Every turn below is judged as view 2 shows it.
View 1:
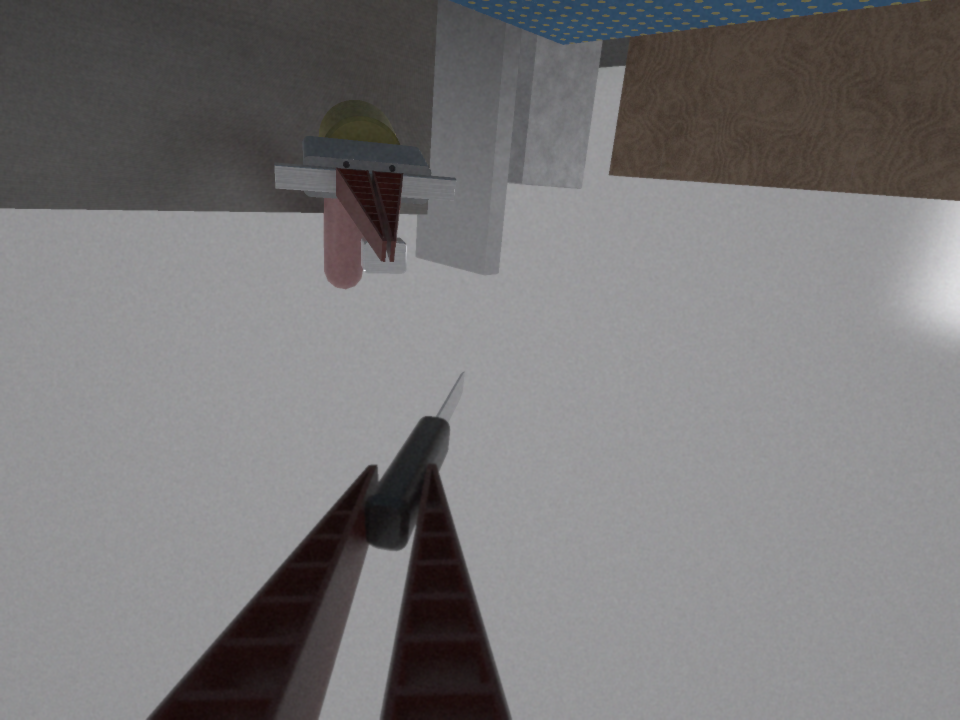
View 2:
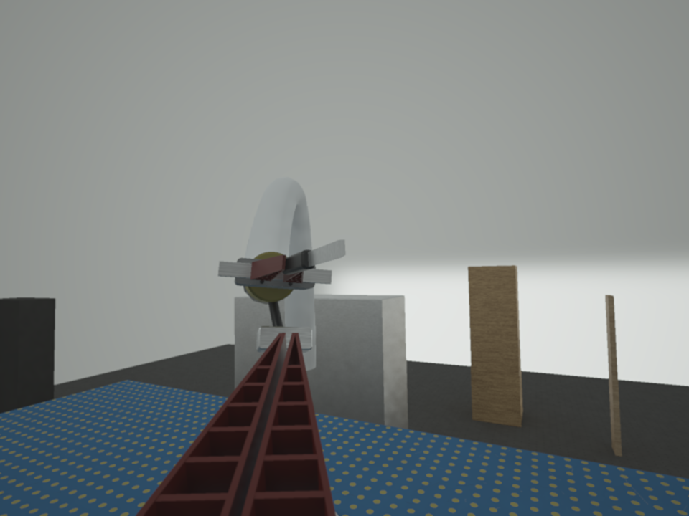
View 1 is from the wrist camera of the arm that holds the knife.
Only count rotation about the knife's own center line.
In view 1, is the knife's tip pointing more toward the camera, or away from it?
away

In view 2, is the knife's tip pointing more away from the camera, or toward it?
toward

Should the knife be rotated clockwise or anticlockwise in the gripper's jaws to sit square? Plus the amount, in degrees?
clockwise, 7°

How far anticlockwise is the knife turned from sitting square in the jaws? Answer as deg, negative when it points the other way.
7
